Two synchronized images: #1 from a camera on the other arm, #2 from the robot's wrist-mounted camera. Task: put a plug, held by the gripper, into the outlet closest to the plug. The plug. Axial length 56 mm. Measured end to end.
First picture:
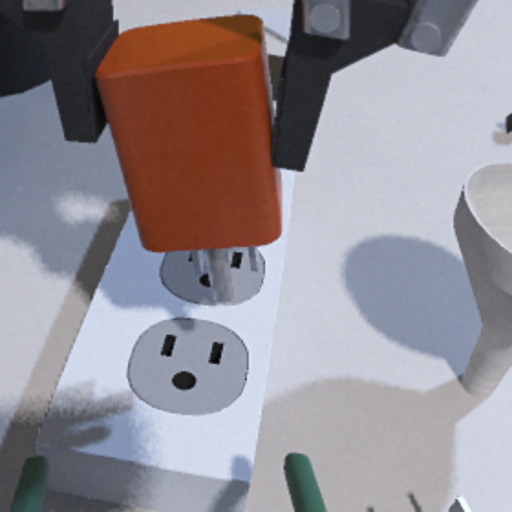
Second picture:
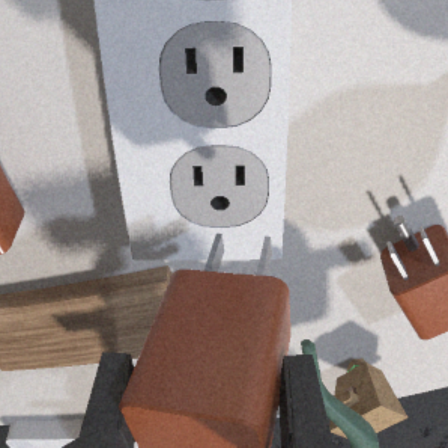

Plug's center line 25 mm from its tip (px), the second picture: (226, 329)
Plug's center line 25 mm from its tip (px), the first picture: (209, 185)
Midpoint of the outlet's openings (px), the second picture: (219, 188)
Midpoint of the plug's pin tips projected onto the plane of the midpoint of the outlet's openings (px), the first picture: (217, 366)
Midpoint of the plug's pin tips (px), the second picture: (246, 256)
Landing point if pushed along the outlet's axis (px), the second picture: (243, 187)
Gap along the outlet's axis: 30 mm
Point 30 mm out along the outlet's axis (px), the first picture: (192, 275)
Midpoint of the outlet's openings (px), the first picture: (188, 363)

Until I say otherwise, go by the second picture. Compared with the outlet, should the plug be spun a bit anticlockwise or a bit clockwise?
clockwise

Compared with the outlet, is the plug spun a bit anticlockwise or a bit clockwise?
anticlockwise

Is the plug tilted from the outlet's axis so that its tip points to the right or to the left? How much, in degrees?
11.8° right
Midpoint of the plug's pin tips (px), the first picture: (226, 279)
